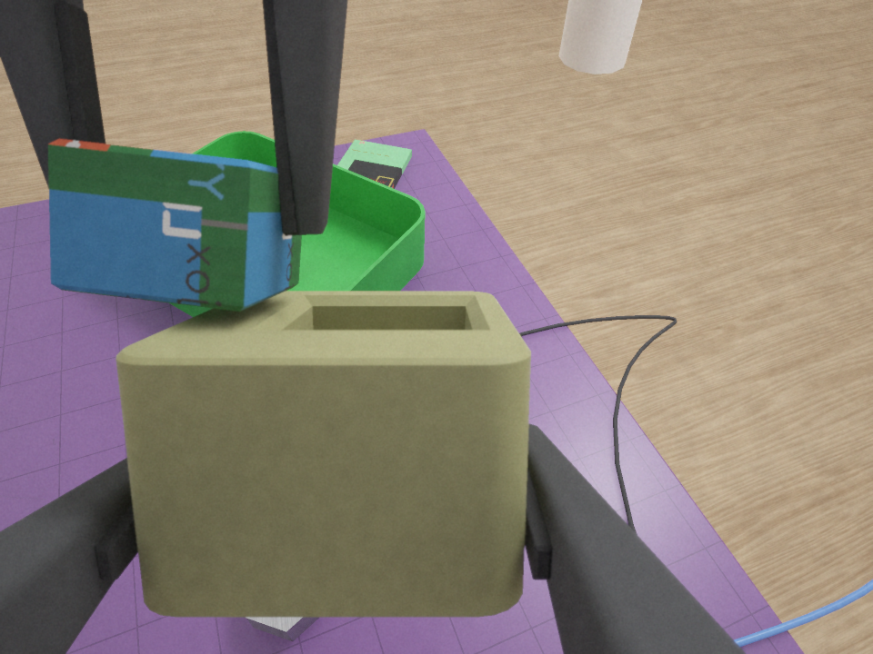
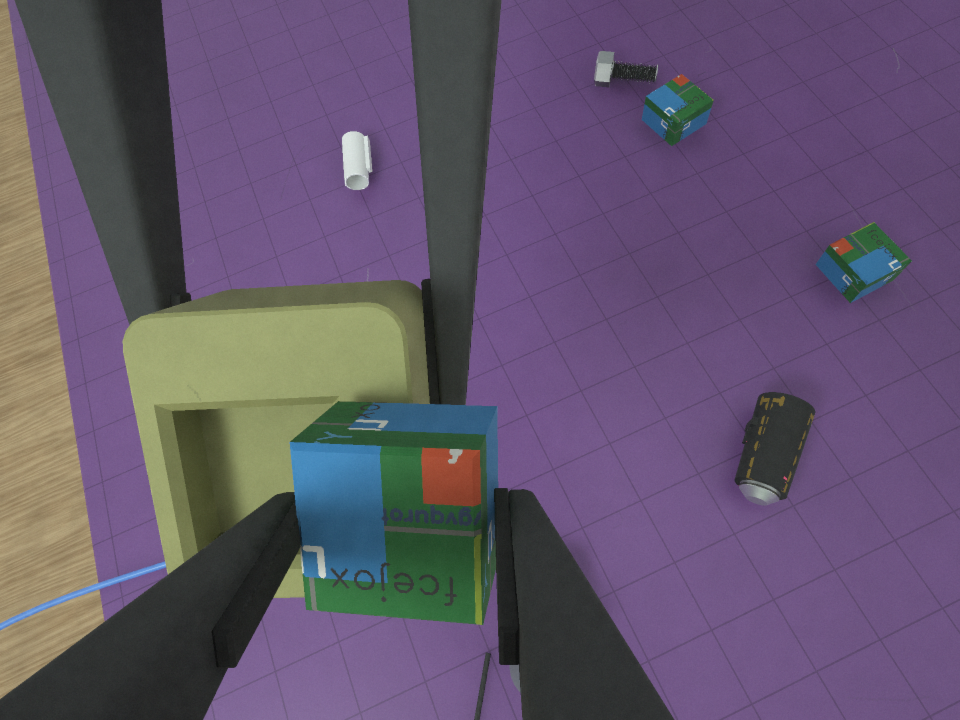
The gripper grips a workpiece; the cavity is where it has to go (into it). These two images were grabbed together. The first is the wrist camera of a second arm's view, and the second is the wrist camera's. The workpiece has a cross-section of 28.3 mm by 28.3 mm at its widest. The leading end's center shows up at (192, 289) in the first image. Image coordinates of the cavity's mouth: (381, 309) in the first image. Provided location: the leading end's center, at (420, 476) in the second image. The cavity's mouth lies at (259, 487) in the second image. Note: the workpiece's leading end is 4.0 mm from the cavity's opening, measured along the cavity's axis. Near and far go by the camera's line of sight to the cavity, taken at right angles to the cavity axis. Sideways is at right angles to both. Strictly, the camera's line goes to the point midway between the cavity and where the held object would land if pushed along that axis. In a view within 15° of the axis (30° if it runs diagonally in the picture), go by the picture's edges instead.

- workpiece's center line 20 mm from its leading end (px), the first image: (195, 167)
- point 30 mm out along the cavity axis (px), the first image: (377, 129)
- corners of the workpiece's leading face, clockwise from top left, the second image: (345, 404), (492, 409), (494, 547), (355, 538)
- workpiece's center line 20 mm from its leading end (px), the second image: (388, 533)
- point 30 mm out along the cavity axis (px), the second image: (180, 579)
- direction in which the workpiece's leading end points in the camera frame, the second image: [0.15, -0.25, 0.96]
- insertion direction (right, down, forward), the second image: [0.04, -0.24, 0.97]
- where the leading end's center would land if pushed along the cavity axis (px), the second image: (423, 467)
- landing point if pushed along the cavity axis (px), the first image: (194, 312)
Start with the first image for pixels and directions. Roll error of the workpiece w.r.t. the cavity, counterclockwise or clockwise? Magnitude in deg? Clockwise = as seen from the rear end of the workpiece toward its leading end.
clockwise, 2 degrees
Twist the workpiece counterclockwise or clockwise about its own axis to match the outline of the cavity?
counterclockwise
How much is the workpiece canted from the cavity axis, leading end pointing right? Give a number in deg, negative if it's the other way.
-6
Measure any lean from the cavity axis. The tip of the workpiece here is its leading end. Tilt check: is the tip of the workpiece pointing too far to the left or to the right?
left
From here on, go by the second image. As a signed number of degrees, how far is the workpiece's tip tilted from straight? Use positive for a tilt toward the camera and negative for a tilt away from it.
+4°
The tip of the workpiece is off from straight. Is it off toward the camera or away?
toward
